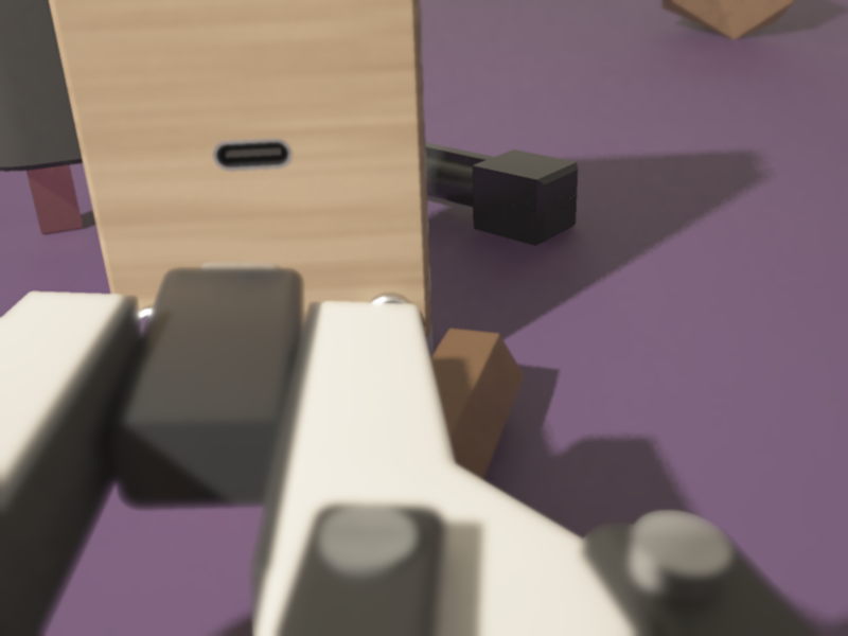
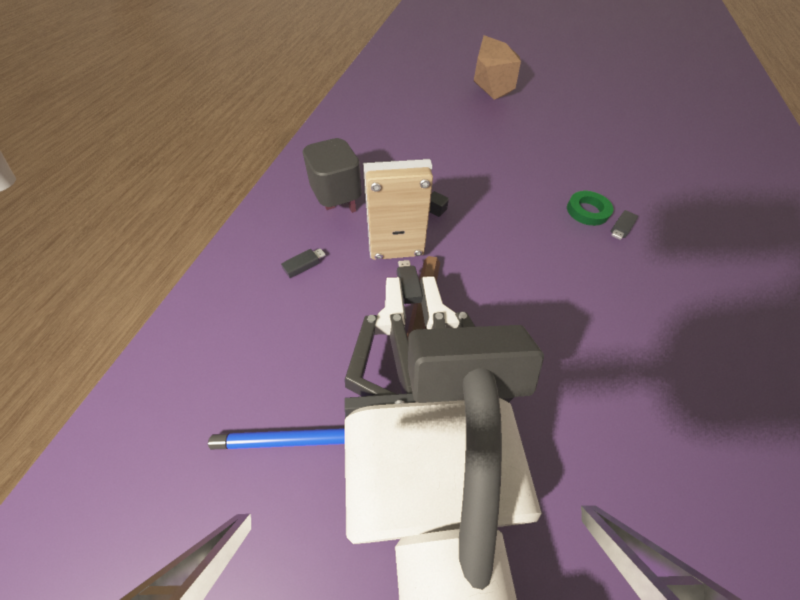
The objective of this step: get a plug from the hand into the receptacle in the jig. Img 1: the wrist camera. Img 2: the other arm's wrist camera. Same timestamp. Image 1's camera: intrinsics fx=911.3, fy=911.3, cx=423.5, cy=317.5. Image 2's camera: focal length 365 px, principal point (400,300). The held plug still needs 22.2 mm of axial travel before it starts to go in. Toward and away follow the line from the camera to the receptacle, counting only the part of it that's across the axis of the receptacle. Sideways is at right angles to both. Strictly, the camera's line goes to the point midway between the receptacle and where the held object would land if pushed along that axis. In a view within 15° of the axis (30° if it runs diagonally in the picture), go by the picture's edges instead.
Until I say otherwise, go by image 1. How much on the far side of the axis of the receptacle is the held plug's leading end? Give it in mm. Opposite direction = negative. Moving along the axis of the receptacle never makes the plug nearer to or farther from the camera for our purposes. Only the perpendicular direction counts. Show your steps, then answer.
Image 1: tip at (241,272), receptacle at (252,154)
Image 2: tip at (403,261), receptacle at (398,232)
Let g be the gap along the axis, d the offset away from image 1's camera, and s the offset to the right in image 1
s ≈ 3.3 mm
In image 1 it looks 11.4 mm out along the axis: 0.31 g + 0.95 d - 0.04 s = 11.4
In image 2 it looks 20.1 mm out along the axis: 0.72 g + 0.58 d + 0.39 s = 20.1
Solving: g = 22.2 mm, d = 4.9 mm
=> +4.9
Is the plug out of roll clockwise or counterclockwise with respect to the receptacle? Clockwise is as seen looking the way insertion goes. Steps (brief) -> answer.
Across its tip, its midline runs from (200,272) to (281,272)
Matched to the receptacle, that would run from (200,275) to (281,269)
So it's rolled about 5° clockwise
=> clockwise
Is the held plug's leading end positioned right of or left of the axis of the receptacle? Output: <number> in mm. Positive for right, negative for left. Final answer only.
+3.3
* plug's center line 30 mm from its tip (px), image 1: (209,442)
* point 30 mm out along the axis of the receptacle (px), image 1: (212,249)
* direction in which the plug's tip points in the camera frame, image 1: [-0.10, -0.45, 0.88]
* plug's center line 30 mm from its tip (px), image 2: (412,296)
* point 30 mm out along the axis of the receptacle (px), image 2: (404,264)
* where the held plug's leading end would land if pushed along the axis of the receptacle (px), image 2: (399,238)
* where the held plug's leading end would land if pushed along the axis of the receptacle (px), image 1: (265,200)
